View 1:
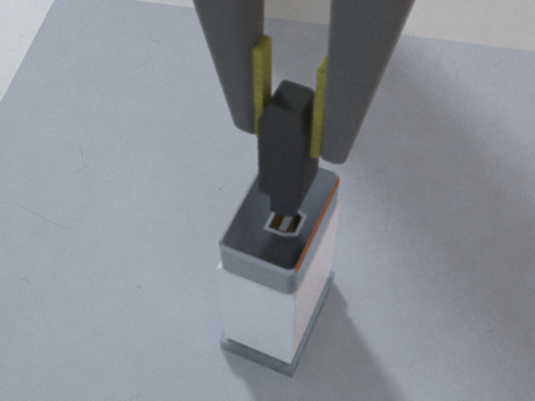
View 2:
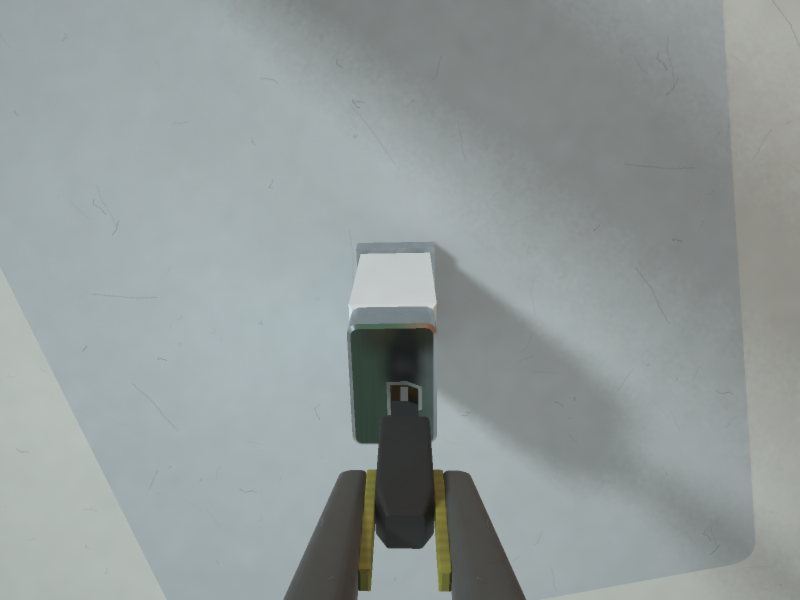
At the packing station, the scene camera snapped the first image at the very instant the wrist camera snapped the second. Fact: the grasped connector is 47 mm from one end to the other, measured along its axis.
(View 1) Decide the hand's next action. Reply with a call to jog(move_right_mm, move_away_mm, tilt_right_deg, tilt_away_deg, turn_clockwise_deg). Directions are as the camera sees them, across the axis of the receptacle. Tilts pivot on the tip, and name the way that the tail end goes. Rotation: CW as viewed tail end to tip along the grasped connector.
jog(-0.2, 0.1, 0, 0, -1)
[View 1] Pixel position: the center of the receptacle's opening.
(286, 220)
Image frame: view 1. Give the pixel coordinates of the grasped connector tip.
(287, 205)
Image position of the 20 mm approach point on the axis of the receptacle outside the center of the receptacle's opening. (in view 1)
(287, 182)
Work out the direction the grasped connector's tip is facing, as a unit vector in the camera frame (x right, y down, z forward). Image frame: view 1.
[0.00, 0.55, 0.84]
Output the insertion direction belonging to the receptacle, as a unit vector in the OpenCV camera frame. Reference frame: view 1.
[0.00, 0.55, 0.84]
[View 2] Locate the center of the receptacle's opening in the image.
(404, 398)
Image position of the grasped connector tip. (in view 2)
(404, 413)
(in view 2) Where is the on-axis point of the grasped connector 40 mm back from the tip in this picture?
(404, 510)
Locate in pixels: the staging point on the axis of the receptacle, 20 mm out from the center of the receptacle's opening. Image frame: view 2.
(404, 437)
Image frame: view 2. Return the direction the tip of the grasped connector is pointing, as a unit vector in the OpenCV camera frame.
[0.01, -0.35, 0.94]
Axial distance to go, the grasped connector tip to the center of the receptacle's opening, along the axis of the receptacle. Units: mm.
8.3 mm
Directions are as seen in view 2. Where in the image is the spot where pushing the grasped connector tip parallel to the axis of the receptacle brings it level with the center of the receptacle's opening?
(404, 398)
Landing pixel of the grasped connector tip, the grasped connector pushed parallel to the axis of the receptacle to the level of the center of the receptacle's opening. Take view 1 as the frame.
(286, 220)
